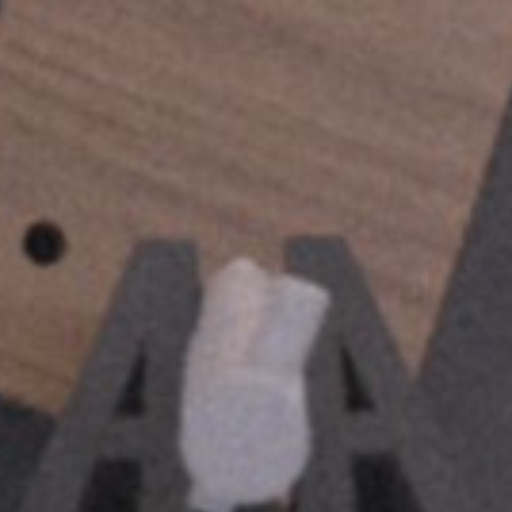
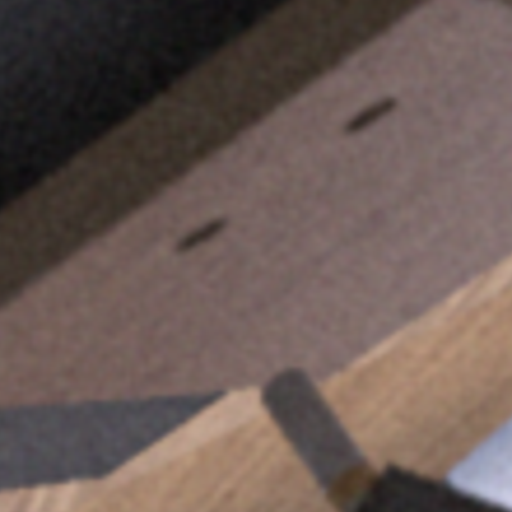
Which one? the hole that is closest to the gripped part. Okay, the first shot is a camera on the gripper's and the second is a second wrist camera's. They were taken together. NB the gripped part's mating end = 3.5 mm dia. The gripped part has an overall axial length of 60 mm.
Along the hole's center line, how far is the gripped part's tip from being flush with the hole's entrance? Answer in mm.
10.7 mm
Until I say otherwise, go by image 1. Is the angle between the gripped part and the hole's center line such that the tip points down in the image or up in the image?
Up
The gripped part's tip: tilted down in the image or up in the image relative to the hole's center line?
Up
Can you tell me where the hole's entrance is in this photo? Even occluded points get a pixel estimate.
(190, 304)
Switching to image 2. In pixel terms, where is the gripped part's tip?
(282, 385)
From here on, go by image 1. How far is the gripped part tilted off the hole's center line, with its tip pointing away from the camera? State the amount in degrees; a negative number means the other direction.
18
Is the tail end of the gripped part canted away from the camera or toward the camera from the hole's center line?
Toward
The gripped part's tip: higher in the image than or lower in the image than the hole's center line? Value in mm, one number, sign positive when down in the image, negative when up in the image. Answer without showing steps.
-0.7
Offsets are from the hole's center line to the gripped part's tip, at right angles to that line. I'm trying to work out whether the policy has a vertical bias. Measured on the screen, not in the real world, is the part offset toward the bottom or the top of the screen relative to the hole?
Top
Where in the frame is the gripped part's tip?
(240, 281)
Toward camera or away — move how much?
1.8 mm toward the camera.
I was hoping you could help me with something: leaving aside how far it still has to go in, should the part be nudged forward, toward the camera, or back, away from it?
forward
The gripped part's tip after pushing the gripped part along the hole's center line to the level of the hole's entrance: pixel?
(207, 290)
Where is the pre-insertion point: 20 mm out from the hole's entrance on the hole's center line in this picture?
(254, 286)
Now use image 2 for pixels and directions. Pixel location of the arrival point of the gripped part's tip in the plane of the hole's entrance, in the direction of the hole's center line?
(199, 244)
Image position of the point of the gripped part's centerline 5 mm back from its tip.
(322, 443)
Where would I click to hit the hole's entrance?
(200, 235)
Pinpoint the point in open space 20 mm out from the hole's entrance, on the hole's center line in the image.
(361, 504)
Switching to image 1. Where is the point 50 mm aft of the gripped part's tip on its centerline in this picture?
(243, 401)
